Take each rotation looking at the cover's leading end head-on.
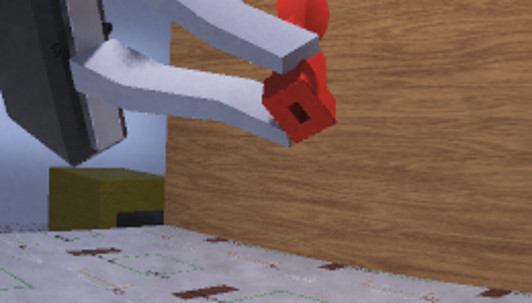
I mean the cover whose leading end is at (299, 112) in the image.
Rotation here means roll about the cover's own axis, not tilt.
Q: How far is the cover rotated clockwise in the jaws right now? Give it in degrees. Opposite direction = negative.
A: -30

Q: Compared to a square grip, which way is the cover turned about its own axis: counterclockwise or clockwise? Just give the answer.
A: Counterclockwise

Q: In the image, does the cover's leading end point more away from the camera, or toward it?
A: Toward
